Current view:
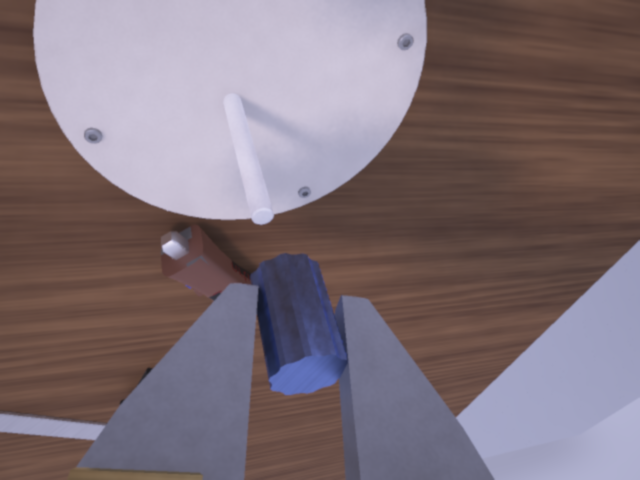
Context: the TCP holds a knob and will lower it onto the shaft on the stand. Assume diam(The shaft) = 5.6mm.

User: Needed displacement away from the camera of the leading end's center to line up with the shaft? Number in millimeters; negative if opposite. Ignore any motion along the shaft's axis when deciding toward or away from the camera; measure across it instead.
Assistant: 3.2
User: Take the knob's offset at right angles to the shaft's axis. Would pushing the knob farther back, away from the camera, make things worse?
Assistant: No
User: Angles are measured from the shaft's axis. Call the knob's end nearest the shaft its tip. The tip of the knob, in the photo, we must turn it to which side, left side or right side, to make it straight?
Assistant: left
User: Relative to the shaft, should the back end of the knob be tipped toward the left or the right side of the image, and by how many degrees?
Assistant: Toward the right side, 1.5 degrees
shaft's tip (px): [263, 217]
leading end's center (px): [285, 275]
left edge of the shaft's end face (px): [253, 219]
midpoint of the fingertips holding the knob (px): [297, 298]
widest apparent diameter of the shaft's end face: 19 px
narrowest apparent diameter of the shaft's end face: 13 px
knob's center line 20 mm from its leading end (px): [305, 359]
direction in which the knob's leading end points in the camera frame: [-0.23, -0.74, 0.64]
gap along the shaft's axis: 21.5 mm
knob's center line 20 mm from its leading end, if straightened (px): [308, 359]
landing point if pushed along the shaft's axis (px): [266, 207]
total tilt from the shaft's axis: 1.6°
